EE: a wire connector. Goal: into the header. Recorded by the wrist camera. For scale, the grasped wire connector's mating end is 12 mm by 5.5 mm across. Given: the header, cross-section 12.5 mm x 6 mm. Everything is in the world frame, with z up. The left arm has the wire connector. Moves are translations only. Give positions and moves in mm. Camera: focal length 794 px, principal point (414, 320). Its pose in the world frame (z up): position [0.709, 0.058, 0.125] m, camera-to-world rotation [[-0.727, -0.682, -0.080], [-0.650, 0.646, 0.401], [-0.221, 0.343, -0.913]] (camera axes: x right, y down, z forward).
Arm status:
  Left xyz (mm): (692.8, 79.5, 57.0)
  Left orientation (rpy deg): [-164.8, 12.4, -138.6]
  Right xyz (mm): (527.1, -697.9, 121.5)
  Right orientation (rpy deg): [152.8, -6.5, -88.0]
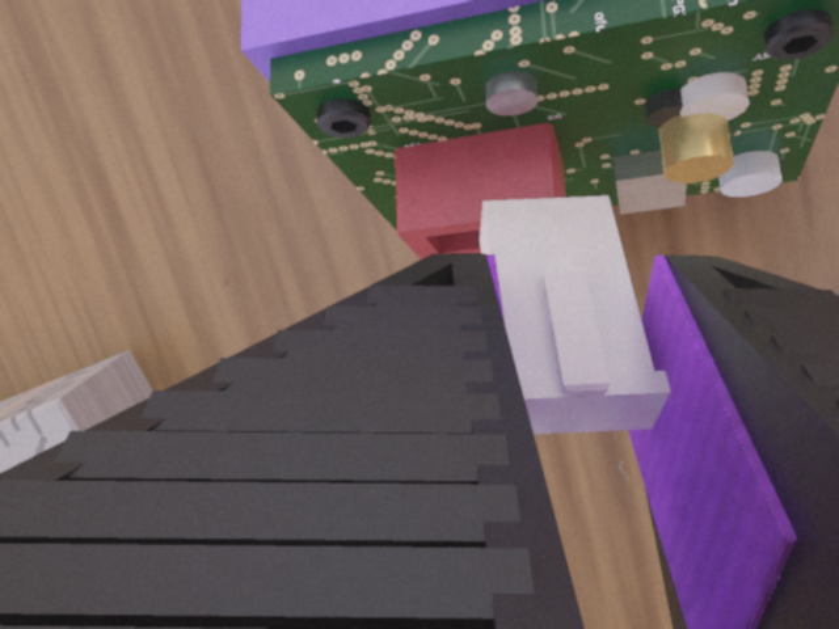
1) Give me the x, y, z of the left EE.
(692.8, 79.5, 57.0)
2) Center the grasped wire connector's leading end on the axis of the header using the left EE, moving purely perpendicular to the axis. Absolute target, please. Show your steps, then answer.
Now at (692.8, 79.5, 57.0)
Move by (0.5, 8.9, -7.5)
x: 692.8 + 0.5 = 693.3
y: 79.5 + 8.9 = 88.4
z: 57.0 - 7.5 = 49.5
Answer: (693.3, 88.4, 49.5)
